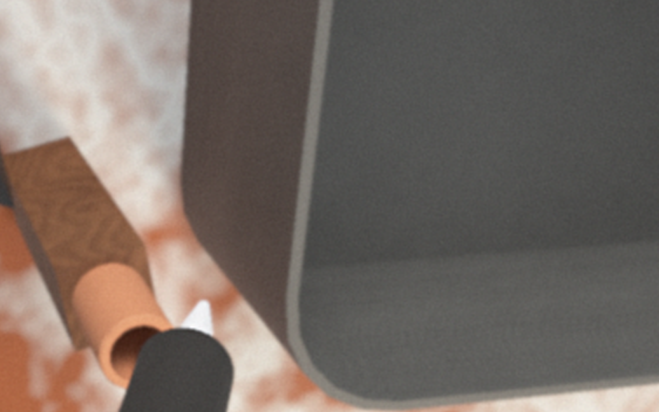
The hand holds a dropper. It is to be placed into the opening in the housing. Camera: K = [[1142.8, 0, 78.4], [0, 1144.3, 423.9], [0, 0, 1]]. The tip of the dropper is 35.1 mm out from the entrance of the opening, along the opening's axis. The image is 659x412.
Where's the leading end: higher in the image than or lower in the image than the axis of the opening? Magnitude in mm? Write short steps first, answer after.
Leading end at (203, 305), opening at (140, 353)
Gap along the axis ≈ 35.1 mm
Pushed straight in, it lands at (141, 220)
Its miss has a component of 133.5 px up in the image
Scale that way ≈ 5.22 px/mm
Offset = 133.5 / 5.22 = 25.6 mm
Answer: higher, 25.6 mm
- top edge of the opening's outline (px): (141, 325)
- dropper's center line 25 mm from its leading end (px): (179, 391)
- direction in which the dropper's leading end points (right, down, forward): [0.21, -0.52, 0.83]
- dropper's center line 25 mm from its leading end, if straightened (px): (263, 387)
